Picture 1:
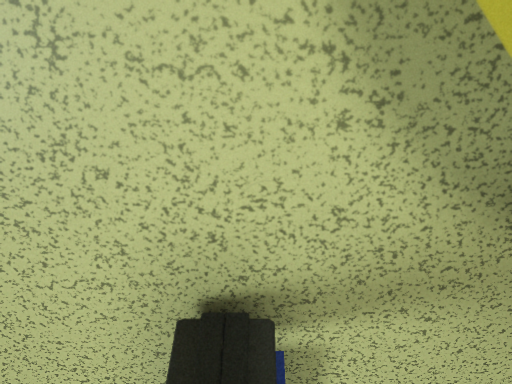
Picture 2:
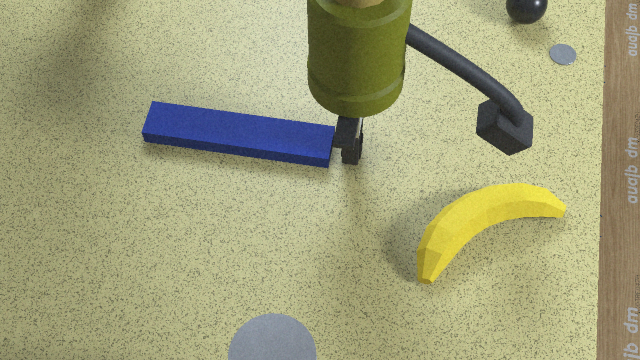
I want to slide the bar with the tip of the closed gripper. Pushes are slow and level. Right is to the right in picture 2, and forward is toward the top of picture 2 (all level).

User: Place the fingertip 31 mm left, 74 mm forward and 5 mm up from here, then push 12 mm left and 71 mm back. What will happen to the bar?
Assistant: It slides, and turns clockwise by about 20° (seen from above).
